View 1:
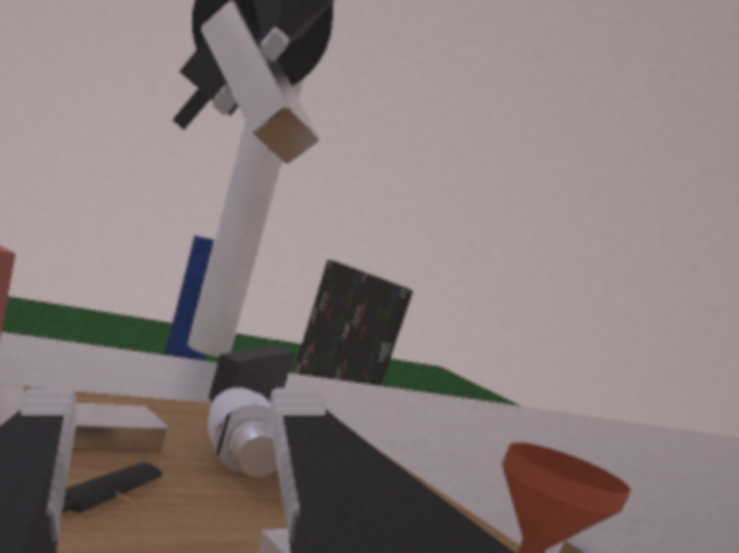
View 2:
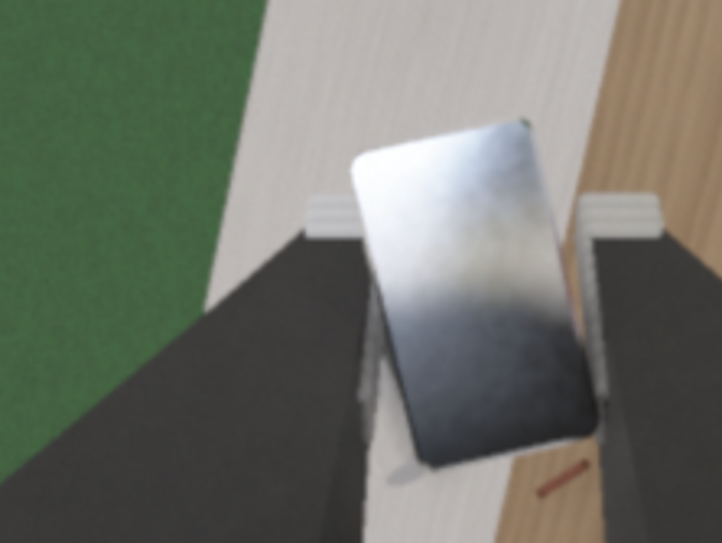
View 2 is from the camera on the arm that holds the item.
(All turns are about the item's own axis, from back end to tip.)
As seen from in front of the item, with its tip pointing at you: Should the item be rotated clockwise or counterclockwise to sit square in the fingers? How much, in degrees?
counterclockwise, 13 degrees

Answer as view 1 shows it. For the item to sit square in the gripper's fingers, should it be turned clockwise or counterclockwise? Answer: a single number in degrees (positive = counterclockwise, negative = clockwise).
13

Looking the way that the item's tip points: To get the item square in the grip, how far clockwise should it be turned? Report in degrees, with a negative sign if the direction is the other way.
13
